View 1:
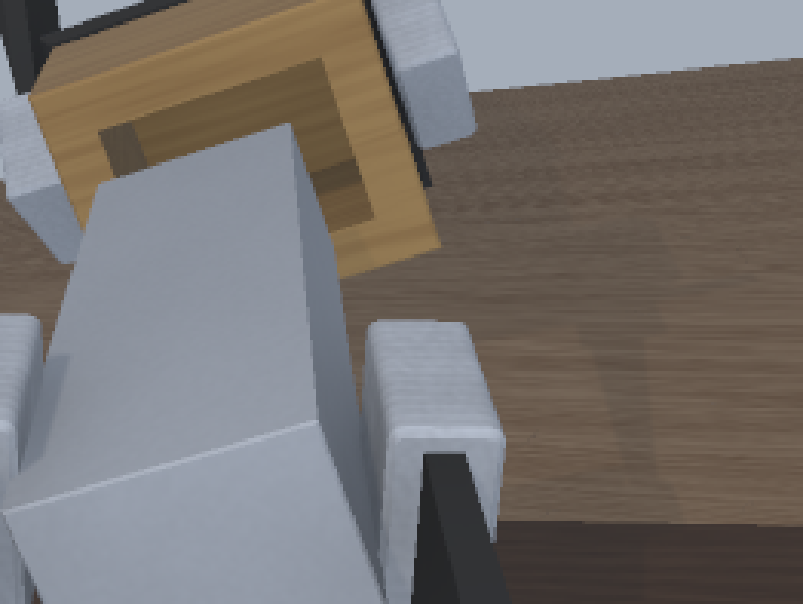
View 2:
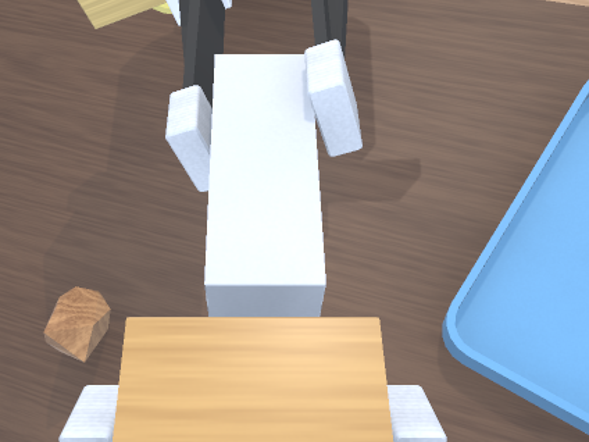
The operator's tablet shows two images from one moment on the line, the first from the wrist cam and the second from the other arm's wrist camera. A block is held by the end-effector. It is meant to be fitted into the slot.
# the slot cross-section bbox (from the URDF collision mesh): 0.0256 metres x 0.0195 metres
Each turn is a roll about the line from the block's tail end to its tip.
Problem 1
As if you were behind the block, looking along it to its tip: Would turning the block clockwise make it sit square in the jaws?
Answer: yes

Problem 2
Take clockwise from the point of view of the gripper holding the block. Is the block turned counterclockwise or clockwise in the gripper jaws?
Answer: counterclockwise

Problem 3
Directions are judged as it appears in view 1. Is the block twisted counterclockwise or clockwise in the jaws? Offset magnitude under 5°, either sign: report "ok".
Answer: counterclockwise

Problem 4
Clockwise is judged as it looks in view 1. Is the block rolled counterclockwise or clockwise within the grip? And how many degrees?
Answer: 20° counterclockwise
